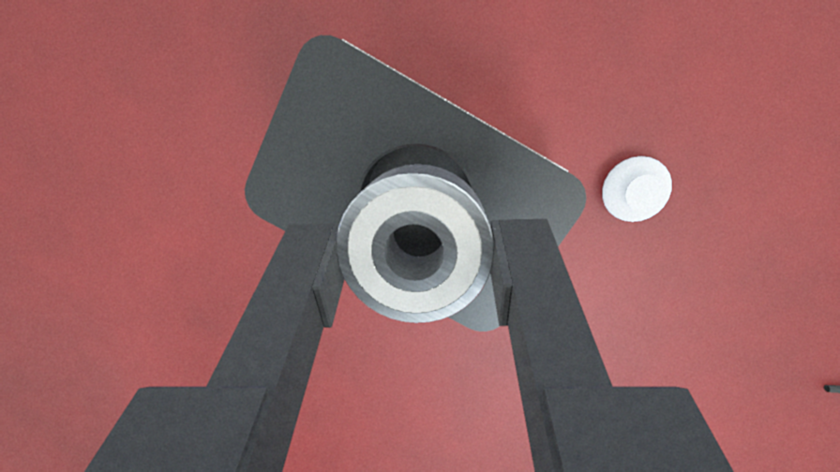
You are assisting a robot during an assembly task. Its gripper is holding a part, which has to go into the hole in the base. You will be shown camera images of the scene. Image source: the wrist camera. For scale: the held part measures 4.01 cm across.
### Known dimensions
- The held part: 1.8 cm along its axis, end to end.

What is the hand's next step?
Shift the part 3 mm left and 3 mm up in the image. Then slide it straight in.
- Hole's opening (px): (415, 205)
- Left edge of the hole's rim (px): (358, 204)
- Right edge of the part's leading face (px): (487, 234)
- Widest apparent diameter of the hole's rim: 115 px
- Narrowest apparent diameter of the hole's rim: 112 px
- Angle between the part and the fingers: 20°
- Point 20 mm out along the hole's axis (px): (410, 220)
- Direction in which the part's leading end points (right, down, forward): [0.07, -0.30, 0.95]
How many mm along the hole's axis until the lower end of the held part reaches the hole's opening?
Unclear from nearly end-on: about 22 to 37 mm. A side view would settle it.
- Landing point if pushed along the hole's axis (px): (423, 212)
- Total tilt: 0°
